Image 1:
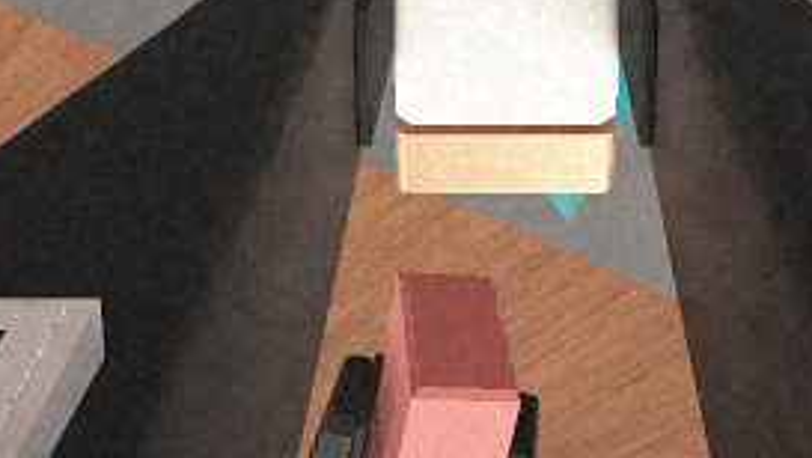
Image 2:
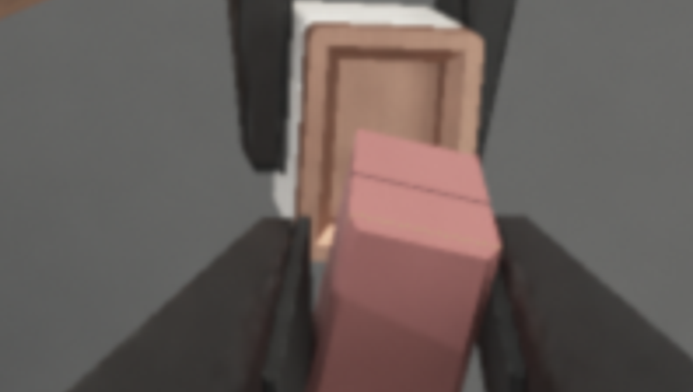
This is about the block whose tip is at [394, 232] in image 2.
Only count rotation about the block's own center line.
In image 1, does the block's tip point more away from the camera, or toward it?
Toward

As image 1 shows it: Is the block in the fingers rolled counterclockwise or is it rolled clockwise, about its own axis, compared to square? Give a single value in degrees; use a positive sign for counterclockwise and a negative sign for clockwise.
14.0

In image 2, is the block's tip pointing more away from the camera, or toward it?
Away
